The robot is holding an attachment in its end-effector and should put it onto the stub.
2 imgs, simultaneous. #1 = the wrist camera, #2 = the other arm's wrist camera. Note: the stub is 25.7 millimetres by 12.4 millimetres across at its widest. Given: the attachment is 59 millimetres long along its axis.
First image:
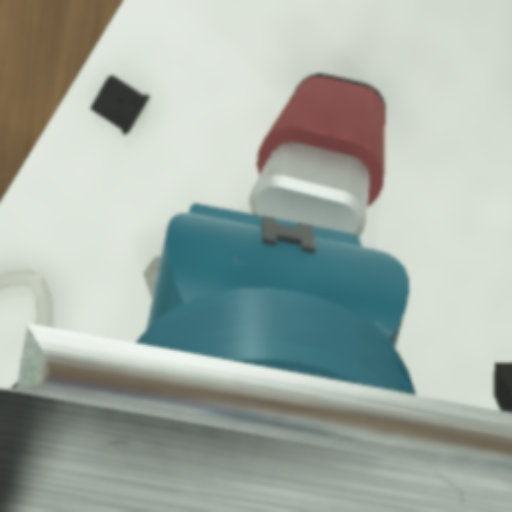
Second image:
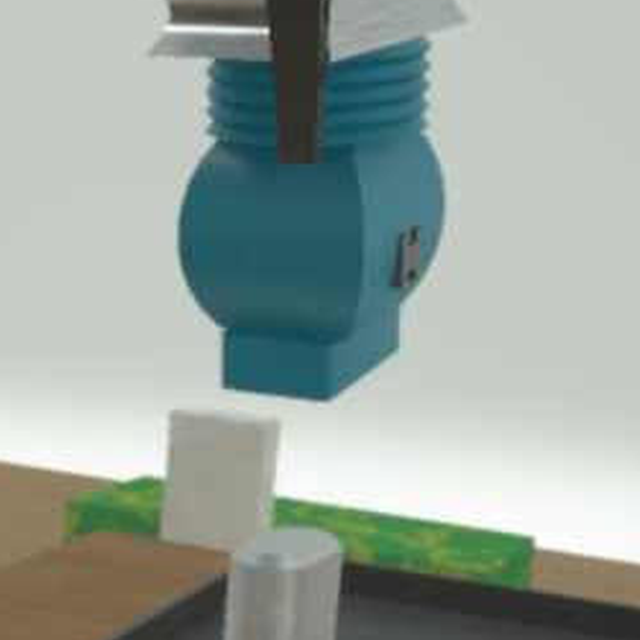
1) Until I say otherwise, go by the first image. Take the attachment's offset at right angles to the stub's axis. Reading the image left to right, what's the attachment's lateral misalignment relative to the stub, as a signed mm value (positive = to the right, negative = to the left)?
-4.1 mm
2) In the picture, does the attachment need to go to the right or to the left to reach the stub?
It needs to go to the right.
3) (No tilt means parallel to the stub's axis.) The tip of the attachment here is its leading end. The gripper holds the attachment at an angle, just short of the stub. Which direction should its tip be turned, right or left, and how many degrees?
Right, 10 degrees
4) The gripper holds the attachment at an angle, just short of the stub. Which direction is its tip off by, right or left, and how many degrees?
Left, 10 degrees
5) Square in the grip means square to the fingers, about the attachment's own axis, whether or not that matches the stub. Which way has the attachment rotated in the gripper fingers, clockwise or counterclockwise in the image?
Clockwise
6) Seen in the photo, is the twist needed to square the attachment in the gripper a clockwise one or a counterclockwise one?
It's a counterclockwise twist.
